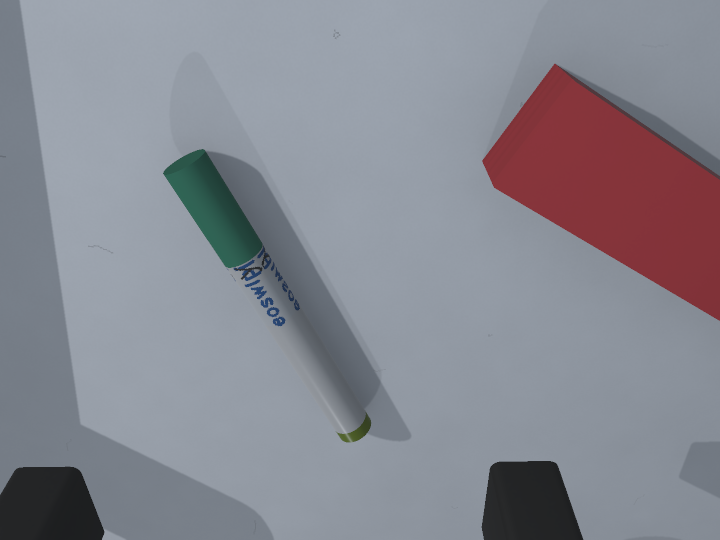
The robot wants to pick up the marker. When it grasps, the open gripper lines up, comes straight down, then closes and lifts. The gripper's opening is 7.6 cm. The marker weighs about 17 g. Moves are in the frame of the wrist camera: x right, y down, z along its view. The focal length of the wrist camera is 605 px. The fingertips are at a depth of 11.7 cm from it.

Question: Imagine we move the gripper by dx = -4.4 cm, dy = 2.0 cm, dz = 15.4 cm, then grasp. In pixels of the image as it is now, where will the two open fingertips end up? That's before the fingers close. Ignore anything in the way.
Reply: (147, 415) and (316, 413)

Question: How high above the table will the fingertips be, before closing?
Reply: 0.7 cm

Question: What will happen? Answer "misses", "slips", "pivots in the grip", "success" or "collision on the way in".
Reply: collision on the way in
